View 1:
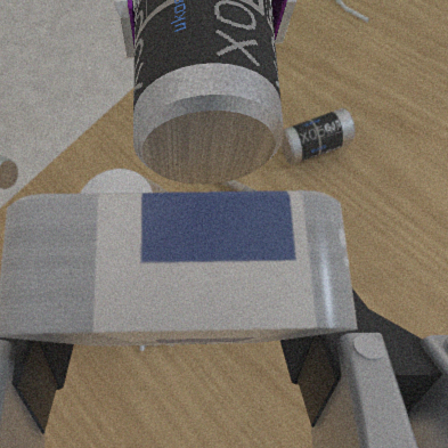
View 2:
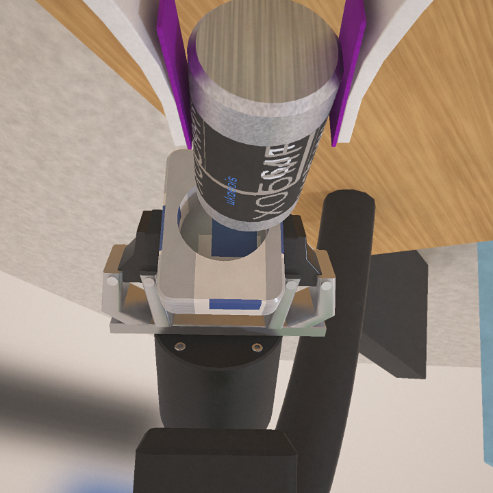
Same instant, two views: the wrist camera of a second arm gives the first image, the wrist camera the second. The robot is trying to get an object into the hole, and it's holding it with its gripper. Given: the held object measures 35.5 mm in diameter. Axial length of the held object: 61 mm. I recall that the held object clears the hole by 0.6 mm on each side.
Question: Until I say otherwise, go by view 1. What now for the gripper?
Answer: Shift the object 0.76 cm left. Then guide it straight in.
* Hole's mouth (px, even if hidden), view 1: [178, 257]
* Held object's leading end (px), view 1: [207, 154]
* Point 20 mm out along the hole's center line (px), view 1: [176, 176]
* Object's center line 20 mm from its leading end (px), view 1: [204, 83]
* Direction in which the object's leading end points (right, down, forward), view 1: [0.02, 0.97, -0.23]
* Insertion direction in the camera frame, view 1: [0.02, 0.97, -0.23]
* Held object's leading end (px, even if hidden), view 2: [247, 187]
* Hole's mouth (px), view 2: [224, 217]
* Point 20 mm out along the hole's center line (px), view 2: [225, 192]
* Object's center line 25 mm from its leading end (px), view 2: [253, 143]
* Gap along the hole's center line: 2.54 cm
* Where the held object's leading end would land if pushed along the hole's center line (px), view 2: [243, 219]
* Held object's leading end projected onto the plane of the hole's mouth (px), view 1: [211, 256]
